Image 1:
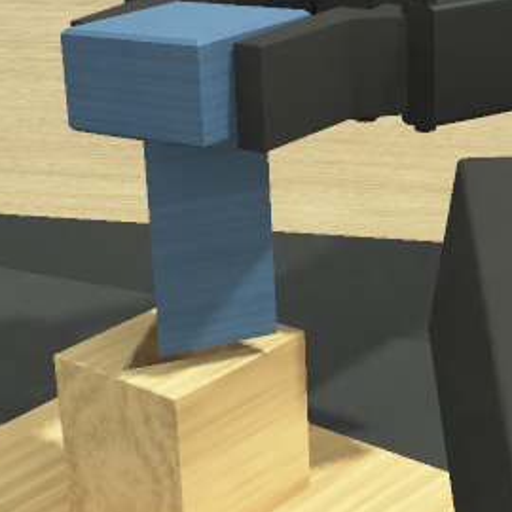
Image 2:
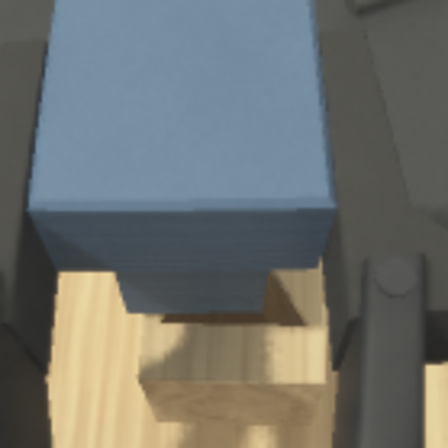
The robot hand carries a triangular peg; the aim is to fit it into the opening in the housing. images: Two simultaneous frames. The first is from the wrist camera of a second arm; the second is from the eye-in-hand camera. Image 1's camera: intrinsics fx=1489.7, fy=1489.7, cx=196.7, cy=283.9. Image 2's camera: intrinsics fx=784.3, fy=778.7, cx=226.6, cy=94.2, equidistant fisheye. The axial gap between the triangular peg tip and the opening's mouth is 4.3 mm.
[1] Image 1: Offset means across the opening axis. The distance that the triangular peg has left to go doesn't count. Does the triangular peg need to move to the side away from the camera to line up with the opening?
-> Yes
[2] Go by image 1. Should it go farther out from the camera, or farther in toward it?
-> Farther out from the camera, 5.8 mm.
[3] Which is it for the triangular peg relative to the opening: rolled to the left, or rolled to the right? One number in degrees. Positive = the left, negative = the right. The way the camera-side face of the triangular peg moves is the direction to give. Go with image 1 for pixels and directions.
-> -3
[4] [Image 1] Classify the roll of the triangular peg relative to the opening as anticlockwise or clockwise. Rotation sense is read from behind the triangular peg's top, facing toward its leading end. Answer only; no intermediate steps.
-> anticlockwise
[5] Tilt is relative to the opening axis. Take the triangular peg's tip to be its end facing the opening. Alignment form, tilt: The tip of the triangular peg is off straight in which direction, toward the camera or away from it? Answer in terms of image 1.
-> The tip is off straight by 3° toward the camera.
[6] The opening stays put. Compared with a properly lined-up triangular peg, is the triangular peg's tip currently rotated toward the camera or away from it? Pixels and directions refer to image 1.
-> The tip is rotated 3° toward the camera.
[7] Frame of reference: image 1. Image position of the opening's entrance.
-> (179, 342)
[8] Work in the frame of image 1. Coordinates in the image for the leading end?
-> (206, 333)
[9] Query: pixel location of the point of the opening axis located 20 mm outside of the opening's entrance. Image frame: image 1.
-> (174, 260)
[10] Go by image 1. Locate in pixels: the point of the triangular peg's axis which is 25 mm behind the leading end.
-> (199, 226)
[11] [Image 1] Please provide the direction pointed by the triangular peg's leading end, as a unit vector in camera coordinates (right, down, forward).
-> [0.06, 0.94, 0.33]
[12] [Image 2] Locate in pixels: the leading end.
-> (193, 277)
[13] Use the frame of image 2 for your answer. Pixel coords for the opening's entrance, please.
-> (234, 285)
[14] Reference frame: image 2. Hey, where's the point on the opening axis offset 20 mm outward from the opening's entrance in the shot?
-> (233, 245)
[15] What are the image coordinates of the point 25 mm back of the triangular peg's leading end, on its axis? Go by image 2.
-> (190, 226)
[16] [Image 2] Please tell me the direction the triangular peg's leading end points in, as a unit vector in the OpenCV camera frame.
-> [-0.02, 0.57, 0.82]
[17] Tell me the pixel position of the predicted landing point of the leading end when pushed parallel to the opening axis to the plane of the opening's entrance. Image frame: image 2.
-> (194, 285)
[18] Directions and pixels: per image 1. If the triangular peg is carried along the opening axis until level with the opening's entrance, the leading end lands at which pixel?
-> (207, 350)
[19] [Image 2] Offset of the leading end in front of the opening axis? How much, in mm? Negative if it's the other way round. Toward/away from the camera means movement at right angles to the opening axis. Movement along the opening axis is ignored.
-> -0.8
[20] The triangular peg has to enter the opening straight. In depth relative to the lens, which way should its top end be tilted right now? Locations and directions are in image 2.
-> Away from the lens
